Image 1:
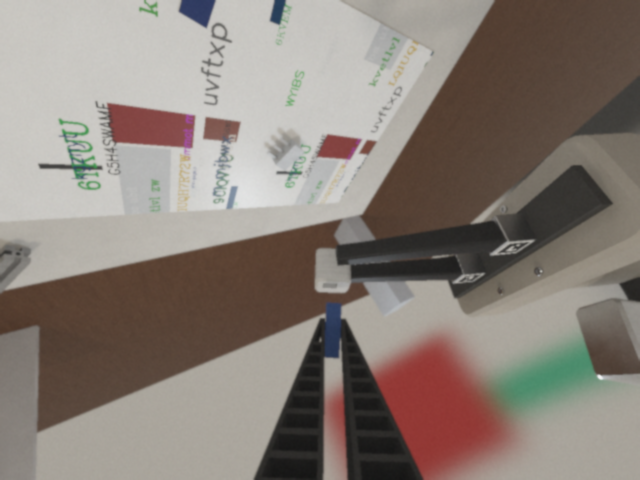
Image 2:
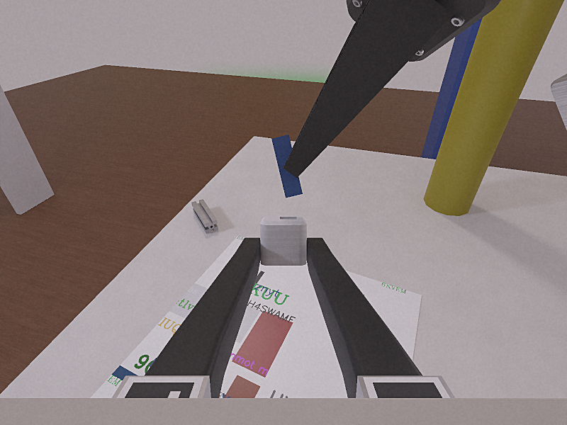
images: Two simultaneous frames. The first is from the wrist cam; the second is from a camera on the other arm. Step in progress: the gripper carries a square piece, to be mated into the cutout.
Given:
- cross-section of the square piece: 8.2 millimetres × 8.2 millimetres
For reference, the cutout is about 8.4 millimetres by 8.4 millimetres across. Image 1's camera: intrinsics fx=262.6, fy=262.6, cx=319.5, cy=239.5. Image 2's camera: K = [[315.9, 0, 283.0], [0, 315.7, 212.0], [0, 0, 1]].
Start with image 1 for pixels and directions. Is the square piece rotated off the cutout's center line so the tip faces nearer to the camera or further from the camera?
nearer
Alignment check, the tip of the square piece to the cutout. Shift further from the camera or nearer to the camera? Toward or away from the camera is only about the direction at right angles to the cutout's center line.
further
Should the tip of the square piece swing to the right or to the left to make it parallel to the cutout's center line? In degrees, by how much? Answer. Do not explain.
2.8° left
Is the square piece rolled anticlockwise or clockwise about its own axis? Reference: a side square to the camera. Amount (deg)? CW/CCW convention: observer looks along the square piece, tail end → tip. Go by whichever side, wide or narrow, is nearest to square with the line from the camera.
Unclear from this view: probably between 13.0° clockwise and 19.0° anticlockwise. A closer look or another angle would help.
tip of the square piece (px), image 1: (333, 303)
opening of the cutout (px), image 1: (329, 285)
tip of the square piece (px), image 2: (293, 195)
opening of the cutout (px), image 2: (288, 217)
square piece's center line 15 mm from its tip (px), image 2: (286, 164)
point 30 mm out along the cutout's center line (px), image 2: (288, 156)
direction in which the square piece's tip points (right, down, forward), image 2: [0.23, 0.97, 0.10]
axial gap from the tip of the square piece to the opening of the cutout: 11.2 mm
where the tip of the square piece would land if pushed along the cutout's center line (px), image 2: (293, 218)
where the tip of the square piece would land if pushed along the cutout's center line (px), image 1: (333, 284)
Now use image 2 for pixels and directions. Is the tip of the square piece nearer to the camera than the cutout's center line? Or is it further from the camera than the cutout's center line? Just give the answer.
nearer
